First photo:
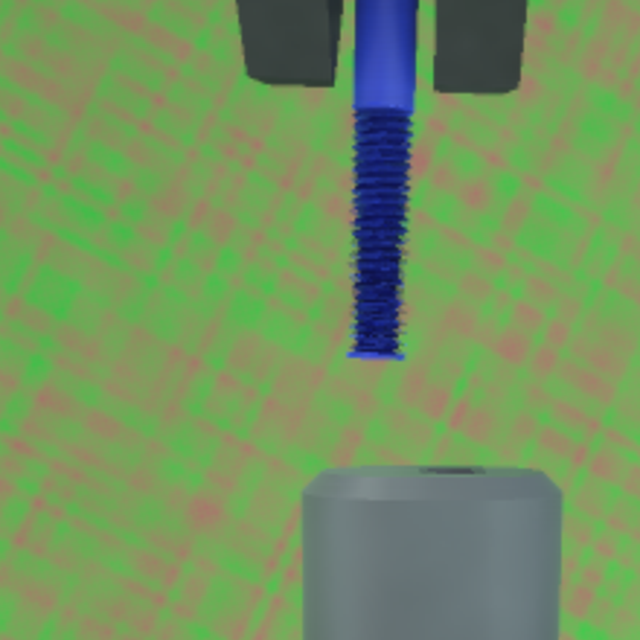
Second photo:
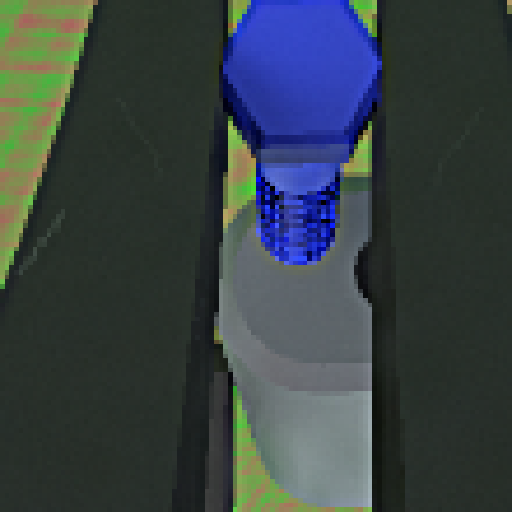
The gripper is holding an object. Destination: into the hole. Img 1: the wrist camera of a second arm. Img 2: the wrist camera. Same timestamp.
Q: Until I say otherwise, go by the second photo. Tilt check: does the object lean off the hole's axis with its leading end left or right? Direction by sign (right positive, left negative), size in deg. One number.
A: -2
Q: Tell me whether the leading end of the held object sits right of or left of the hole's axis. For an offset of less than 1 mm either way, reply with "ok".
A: left
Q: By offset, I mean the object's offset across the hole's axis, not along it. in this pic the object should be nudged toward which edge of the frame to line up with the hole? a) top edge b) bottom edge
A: b
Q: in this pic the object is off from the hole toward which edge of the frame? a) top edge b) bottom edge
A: a
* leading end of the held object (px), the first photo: (375, 358)
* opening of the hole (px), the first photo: (452, 471)
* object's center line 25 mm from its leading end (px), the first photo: (386, 25)
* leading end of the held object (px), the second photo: (297, 227)
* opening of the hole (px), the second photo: (396, 271)
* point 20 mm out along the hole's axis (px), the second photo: (399, 200)
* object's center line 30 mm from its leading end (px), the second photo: (301, 99)
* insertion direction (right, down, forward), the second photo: [0.00, 0.33, 0.95]
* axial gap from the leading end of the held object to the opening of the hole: 9 mm
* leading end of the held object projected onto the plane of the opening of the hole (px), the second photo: (301, 257)
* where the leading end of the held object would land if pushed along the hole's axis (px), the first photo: (376, 469)
